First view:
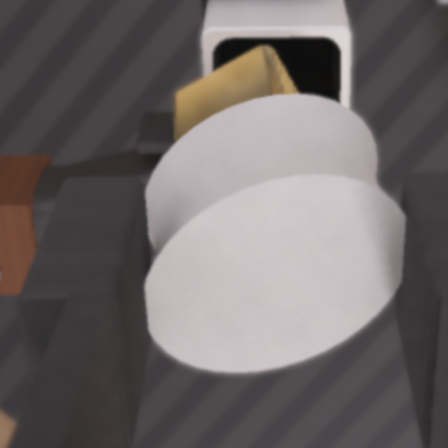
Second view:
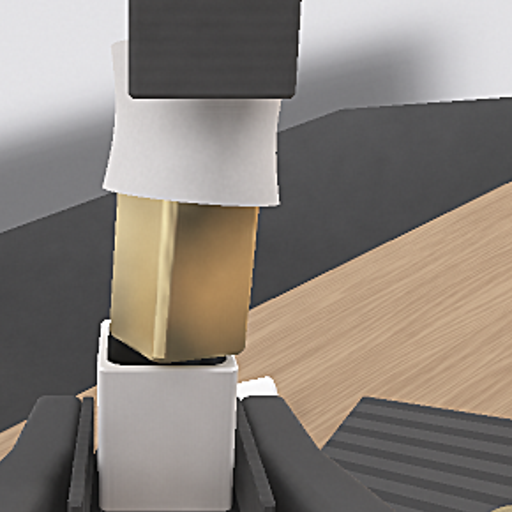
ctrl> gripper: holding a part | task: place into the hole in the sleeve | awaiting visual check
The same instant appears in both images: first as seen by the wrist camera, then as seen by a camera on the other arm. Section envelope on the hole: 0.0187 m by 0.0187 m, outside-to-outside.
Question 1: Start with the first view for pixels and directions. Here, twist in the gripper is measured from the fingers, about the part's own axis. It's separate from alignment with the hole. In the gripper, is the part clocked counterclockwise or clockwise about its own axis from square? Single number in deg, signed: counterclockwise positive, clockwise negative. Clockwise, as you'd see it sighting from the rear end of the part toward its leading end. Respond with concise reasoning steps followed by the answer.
Across its leading end, its midline runs from x=199, y=138 to x=292, y=87
Square in the fingers, that would run from x=192, y=115 to x=298, y=110
So it's rolled about 28° counterclockwise
Final answer: 28

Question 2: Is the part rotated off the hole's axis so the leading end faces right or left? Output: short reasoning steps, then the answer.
Leading end at x=245, y=113
30 mm back along its center line: x=264, y=215
If it were straight, that would be at x=241, y=201
The difference has a component of 23.1 px right
At about 8.19 px/mm, that's 23.1 / 8.19 = 2.8 mm
Its rear end leans asin(2.8 / 30) = 5° that way, so its leading end points left
Final answer: Left

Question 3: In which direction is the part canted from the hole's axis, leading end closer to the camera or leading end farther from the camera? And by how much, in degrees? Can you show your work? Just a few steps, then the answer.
If it were straight, the part would be seen about 21° from end-on
It's seen about 25° from end-on
Its rear end leans 25 - 21 = 4° farther from the camera, so its leading end points closer to the camera
Final answer: Closer, 4°

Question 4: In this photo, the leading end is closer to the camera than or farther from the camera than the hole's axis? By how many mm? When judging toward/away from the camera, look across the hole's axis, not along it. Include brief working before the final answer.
The first view: leading end at x=245, y=113, hole at x=277, y=99
The second view: leading end at x=175, y=343, hole at x=164, y=341
Let g be the gap along the axis, d the offset away from the first view's camera, and s the offset to the right in the first view
s ≈ -4.6 mm
In the first view it looks 1.8 mm out along the axis: 0.34 g + 0.94 d + 0.04 s = 1.8
In the second view it looks -0.2 mm out along the axis: 0.92 g + 0.01 d + 0.38 s = -0.2
Solving: g = 1.7 mm, d = 1.5 mm
Final answer: Farther, 1.5 mm

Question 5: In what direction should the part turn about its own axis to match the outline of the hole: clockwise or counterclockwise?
Clockwise

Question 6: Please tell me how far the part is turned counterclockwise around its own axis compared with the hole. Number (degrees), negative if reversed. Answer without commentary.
28

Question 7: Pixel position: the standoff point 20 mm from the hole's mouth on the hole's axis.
x=278, y=152

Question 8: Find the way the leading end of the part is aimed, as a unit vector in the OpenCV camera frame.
[-0.10, -0.56, 0.82]

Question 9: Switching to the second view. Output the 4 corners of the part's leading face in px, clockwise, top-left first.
x=108, y=332, x=189, y=325, x=245, y=353, x=157, y=364

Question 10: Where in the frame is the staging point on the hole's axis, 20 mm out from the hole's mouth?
x=166, y=222

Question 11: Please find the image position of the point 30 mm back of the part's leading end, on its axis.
x=190, y=150

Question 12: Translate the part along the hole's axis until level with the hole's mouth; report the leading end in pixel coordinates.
x=175, y=352

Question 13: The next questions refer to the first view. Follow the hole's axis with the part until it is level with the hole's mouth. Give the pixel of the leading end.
x=245, y=109
